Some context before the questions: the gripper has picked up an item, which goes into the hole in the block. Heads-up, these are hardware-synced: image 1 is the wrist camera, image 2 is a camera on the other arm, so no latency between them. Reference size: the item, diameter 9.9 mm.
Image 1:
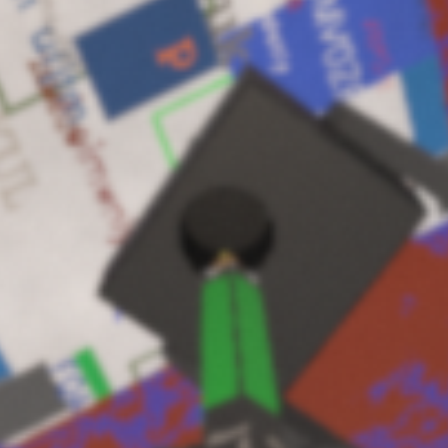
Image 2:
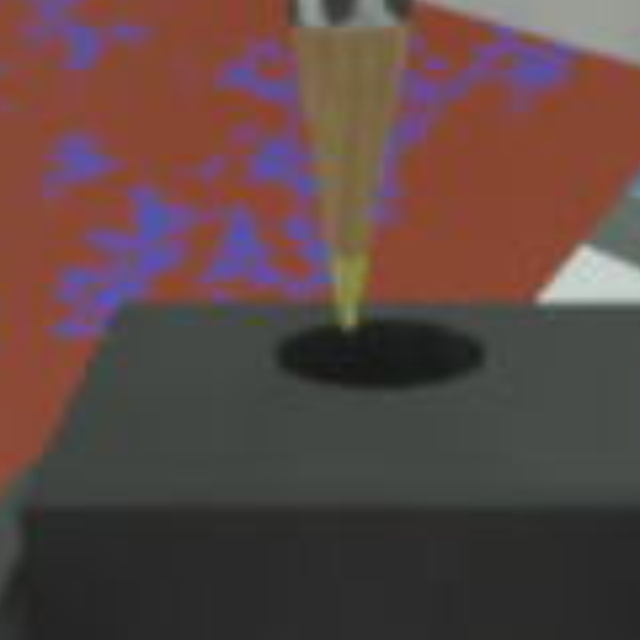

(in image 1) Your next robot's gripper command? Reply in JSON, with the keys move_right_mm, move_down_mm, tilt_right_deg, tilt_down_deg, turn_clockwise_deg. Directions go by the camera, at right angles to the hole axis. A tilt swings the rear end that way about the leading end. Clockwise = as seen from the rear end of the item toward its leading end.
{"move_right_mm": 0.0, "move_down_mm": -3.0, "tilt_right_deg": -1, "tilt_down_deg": 0, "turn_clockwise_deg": 0}
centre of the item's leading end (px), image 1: (226, 256)
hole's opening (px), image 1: (226, 235)
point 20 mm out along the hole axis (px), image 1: (225, 265)
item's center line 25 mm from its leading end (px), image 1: (229, 295)
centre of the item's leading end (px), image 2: (347, 324)
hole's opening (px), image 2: (378, 349)
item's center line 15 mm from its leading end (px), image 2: (349, 130)
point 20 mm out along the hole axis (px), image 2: (378, 93)
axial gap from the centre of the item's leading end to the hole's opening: 2.7 mm
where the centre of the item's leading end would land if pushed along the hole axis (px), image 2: (347, 357)
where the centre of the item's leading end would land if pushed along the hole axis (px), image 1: (226, 252)
